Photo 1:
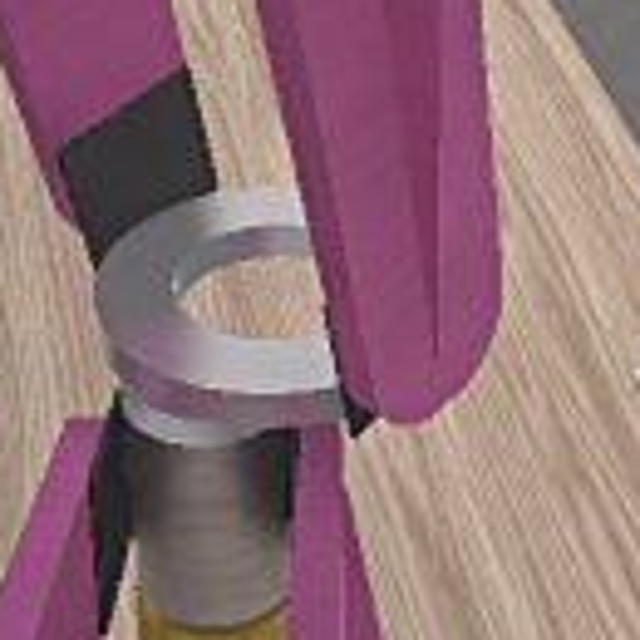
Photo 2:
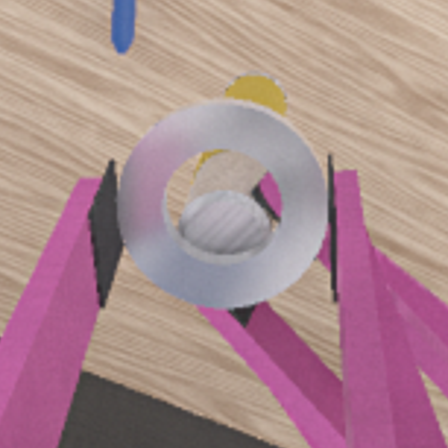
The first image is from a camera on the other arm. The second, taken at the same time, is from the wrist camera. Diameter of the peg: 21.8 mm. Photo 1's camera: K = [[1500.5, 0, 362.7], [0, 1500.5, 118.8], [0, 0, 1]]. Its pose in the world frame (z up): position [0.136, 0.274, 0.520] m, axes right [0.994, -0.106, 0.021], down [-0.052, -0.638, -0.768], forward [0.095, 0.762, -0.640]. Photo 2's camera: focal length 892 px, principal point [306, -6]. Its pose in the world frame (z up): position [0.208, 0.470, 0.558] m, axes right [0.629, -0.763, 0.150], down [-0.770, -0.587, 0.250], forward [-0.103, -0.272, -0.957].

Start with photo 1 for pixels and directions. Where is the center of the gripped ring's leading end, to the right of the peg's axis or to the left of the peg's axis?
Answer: right
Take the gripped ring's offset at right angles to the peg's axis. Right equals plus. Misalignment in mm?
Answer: 9.0 mm
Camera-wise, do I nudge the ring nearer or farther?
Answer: nearer
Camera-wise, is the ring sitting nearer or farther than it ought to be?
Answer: farther
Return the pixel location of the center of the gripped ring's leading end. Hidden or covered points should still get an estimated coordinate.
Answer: [276, 312]
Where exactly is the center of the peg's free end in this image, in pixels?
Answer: [207, 374]
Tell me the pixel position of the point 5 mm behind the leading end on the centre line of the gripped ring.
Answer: [275, 279]
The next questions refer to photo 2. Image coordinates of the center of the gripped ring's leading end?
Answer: [224, 199]
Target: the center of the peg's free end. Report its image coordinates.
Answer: [223, 239]
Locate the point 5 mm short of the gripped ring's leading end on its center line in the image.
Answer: [222, 207]
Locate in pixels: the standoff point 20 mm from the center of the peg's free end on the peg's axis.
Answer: [214, 279]
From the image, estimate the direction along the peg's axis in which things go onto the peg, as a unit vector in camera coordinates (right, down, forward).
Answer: [0.00, -0.13, 0.99]
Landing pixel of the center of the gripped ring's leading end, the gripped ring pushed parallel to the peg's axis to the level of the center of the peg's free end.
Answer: [226, 192]
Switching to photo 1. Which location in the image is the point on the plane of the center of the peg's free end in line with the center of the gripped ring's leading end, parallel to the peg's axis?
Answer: [277, 338]
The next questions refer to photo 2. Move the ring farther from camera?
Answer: Yes
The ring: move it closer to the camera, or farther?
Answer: Farther
